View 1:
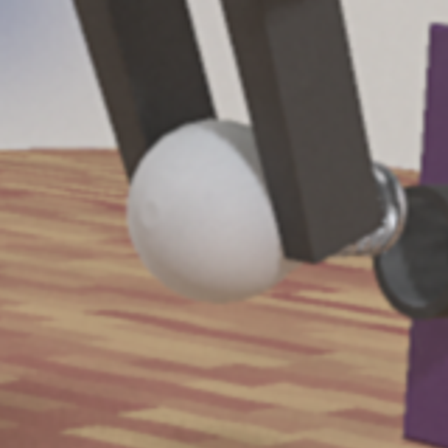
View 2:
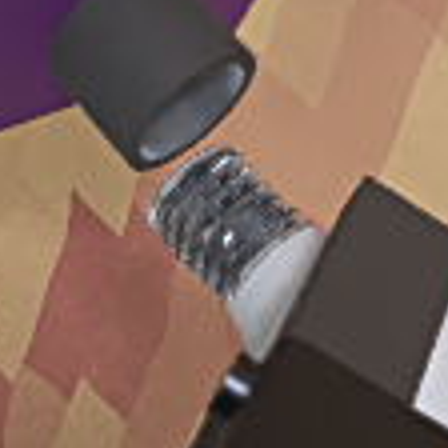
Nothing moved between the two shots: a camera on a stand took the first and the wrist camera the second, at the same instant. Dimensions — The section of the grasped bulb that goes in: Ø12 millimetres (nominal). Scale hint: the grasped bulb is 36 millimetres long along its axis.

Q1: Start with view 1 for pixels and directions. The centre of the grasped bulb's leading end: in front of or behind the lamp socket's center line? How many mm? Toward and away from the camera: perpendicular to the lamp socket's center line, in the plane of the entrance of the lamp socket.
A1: Behind, 0.9 mm
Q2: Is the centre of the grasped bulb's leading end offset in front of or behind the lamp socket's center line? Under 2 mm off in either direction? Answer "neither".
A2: neither
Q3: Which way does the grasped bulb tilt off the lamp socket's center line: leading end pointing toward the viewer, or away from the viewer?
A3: Away
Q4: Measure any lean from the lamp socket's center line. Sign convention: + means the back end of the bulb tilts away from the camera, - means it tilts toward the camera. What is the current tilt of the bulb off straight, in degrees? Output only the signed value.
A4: -3
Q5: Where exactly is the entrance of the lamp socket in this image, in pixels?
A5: (416, 252)
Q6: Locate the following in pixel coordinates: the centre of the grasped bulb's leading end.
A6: (373, 207)
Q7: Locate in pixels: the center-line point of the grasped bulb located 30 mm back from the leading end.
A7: (188, 212)
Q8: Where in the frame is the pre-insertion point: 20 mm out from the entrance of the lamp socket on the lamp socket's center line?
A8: (294, 256)
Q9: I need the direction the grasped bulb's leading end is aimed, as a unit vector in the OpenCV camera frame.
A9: [0.65, -0.05, 0.76]
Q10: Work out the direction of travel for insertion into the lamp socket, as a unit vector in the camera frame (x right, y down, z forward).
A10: [0.69, -0.04, 0.73]
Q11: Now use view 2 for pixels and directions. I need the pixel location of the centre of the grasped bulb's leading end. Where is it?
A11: (189, 184)
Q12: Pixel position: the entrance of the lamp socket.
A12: (192, 112)
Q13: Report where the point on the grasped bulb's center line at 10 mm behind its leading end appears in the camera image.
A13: (260, 257)
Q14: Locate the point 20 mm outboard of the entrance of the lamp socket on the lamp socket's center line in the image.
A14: (327, 261)
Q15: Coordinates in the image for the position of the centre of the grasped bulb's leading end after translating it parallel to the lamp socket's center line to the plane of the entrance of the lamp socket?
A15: (149, 138)
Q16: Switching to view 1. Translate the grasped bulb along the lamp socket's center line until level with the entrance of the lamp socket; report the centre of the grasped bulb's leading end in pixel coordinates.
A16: (410, 206)
